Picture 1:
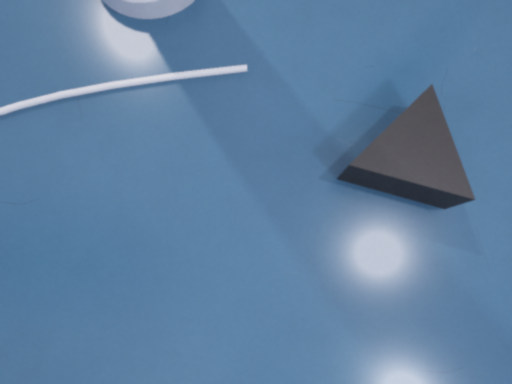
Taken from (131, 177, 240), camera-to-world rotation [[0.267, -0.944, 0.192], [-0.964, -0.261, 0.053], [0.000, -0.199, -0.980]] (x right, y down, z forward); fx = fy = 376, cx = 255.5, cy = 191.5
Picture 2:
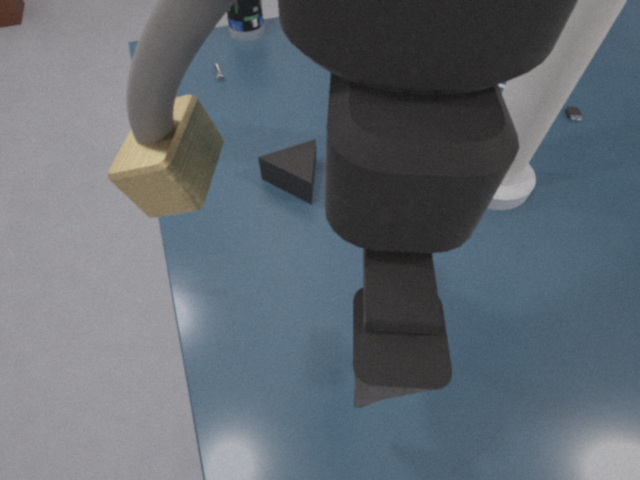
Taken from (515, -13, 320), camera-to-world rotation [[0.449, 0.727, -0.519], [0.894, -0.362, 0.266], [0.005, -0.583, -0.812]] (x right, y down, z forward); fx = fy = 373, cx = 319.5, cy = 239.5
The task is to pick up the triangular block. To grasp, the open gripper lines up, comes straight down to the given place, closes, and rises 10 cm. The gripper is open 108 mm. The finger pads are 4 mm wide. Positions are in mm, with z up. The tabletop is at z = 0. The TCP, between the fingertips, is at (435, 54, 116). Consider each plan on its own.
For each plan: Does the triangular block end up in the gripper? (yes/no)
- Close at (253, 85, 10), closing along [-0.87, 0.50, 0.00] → no
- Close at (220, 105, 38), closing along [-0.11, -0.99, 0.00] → no
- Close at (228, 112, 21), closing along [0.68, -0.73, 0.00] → yes
